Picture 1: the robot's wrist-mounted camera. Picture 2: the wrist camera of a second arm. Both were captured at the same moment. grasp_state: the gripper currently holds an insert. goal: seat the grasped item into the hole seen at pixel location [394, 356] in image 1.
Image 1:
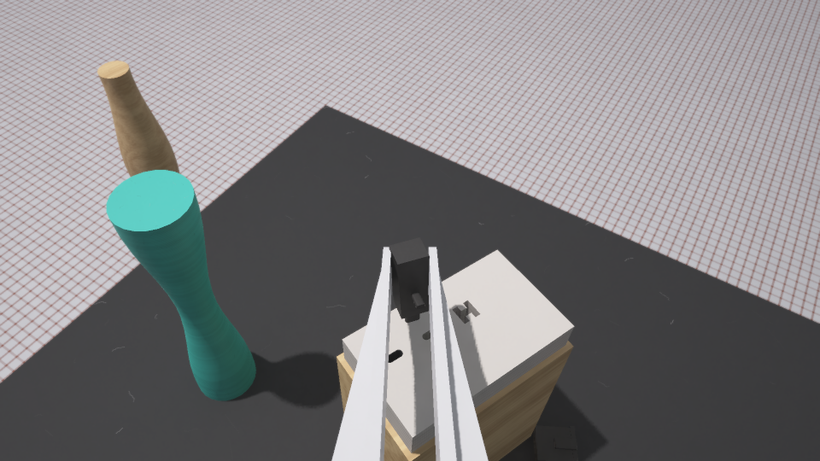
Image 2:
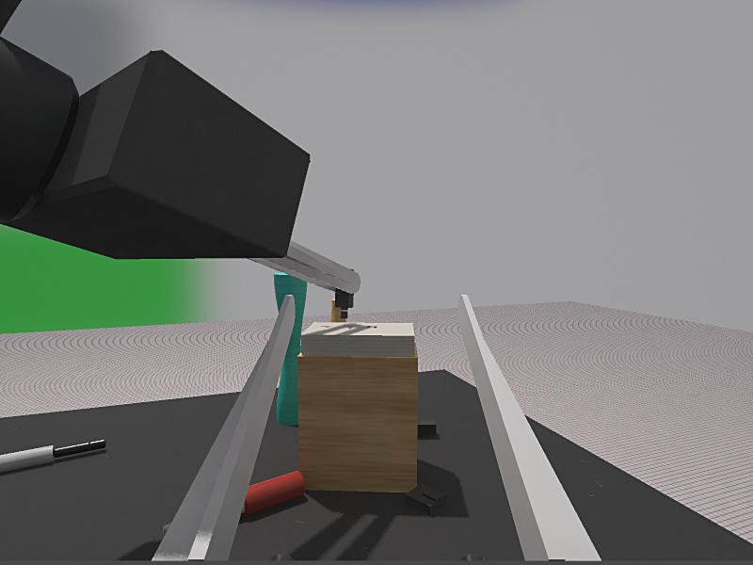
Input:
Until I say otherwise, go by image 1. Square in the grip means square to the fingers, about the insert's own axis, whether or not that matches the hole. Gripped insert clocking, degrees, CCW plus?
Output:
+19°
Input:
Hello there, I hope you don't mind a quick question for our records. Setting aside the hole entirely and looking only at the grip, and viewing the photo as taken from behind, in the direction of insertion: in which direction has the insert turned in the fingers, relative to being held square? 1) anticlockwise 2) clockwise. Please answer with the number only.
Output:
1
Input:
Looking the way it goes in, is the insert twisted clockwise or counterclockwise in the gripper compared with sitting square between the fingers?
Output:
It's twisted counterclockwise in the gripper.
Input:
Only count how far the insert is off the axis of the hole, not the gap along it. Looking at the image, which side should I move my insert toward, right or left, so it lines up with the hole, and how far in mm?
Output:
Left, 5.3 mm
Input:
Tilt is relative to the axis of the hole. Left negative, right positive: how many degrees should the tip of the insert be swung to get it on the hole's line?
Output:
-4°
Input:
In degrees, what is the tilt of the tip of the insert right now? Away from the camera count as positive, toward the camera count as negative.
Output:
-6°
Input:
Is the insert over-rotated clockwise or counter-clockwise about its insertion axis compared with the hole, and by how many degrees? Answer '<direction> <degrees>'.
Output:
clockwise 16
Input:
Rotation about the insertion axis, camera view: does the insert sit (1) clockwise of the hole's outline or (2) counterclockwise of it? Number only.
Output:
1
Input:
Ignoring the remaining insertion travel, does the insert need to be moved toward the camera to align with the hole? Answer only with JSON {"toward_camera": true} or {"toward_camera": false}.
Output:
{"toward_camera": true}
